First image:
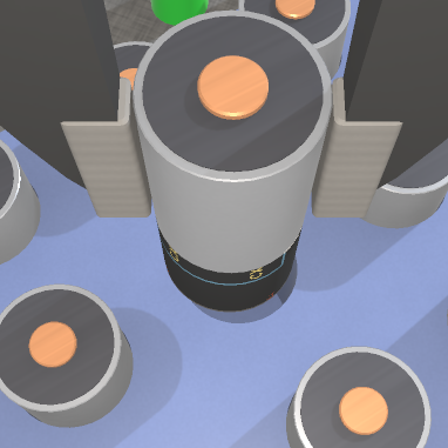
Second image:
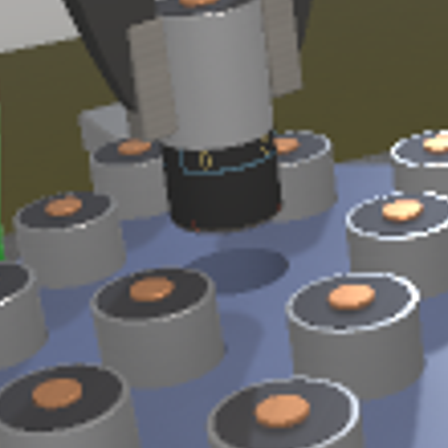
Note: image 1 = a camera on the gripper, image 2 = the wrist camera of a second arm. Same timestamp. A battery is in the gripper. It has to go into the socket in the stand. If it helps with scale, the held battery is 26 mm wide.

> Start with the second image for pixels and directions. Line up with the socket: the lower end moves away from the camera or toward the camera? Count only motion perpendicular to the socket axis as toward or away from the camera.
Away

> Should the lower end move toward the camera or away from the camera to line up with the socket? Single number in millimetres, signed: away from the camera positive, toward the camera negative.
4.3

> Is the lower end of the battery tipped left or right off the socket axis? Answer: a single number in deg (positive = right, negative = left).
-1

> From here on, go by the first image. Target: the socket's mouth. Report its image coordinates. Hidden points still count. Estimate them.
(238, 267)

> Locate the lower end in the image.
(229, 251)

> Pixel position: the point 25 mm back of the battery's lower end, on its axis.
(230, 188)

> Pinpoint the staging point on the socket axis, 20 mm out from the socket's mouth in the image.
(239, 226)

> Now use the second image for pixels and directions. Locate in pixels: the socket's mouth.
(233, 270)

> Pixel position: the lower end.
(226, 212)

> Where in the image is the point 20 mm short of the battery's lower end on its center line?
(216, 130)

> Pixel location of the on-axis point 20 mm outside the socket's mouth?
(221, 193)

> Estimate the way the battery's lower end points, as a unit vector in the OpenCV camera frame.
[0.11, 0.94, 0.31]

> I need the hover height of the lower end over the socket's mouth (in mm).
16.7 mm

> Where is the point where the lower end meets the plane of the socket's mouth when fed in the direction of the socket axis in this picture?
(236, 278)

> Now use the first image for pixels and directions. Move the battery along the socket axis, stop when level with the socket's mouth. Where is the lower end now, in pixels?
(229, 283)

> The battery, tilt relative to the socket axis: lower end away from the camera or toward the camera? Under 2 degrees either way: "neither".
neither

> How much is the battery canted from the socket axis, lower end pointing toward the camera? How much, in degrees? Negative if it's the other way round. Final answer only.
-1

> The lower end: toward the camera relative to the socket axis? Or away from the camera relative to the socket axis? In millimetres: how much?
Toward, 3.9 mm

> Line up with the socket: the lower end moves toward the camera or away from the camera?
Away
